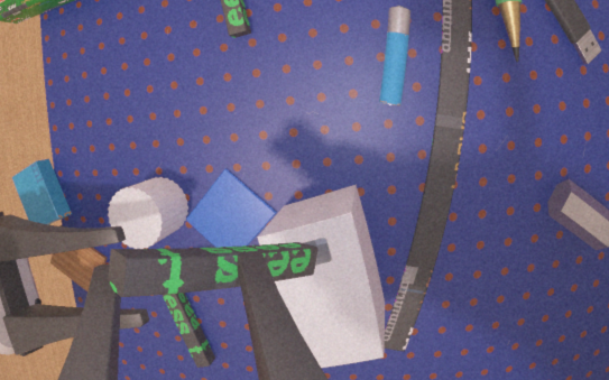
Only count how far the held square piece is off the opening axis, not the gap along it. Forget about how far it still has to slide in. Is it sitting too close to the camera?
Yes
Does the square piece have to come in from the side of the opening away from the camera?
No
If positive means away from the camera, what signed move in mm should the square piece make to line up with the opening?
+5.1 mm
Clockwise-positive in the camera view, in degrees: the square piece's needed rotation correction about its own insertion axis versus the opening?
-19°
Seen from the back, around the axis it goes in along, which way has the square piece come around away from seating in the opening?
Clockwise
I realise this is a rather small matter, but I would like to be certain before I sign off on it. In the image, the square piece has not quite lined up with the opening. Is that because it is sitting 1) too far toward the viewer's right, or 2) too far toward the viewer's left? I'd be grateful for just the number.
2
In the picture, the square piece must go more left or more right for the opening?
More right
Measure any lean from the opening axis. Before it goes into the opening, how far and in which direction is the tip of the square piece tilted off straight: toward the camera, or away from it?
2° away from the camera
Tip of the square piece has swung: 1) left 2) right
2
